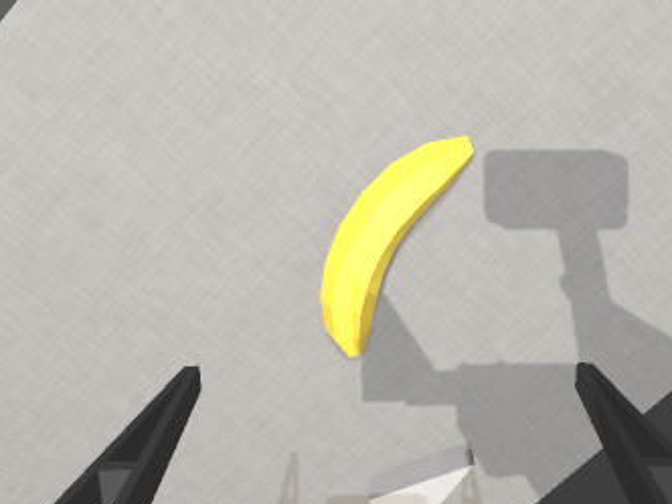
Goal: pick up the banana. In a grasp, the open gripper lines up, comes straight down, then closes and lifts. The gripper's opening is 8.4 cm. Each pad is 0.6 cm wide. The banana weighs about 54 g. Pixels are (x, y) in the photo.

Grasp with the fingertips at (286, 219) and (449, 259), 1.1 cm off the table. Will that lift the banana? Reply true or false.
true
